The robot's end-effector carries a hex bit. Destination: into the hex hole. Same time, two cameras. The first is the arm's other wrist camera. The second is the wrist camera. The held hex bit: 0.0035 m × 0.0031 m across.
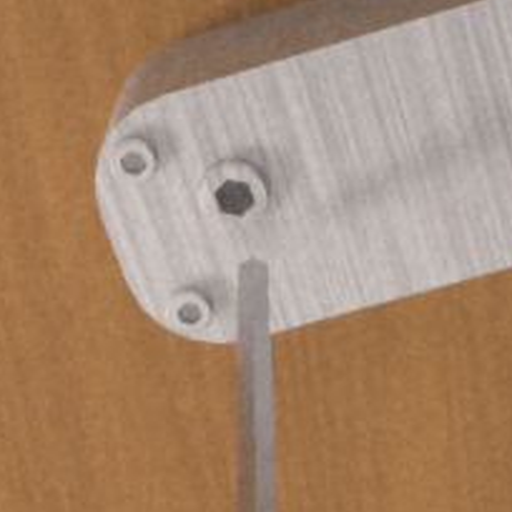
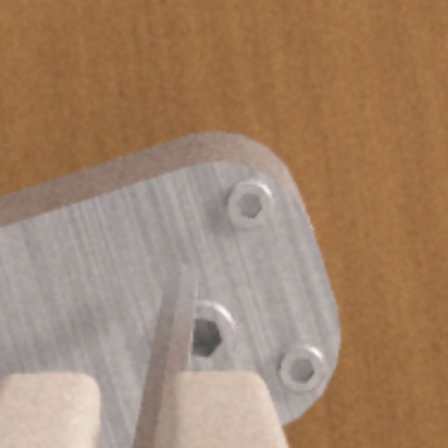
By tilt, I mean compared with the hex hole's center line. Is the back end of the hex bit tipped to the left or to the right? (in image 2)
left
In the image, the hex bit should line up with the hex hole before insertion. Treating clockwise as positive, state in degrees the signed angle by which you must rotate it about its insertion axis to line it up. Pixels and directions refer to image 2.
-18°
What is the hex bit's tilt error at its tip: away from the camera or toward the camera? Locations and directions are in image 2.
The tip is off by 2° away from the camera.
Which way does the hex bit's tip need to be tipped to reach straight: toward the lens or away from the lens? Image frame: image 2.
Toward the lens, by 2°.
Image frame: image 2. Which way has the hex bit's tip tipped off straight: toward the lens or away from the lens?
Away from the lens, by 2°.
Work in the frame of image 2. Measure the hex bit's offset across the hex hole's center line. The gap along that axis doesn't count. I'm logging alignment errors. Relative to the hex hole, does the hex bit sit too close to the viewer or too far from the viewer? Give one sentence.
It sits too close to the viewer.
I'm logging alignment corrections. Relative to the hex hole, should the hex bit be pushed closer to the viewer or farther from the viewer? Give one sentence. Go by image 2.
It should be pushed farther from the viewer.
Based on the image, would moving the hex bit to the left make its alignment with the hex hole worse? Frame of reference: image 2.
Yes
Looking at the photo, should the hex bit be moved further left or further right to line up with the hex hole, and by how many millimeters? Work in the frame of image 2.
Further right, 2 mm
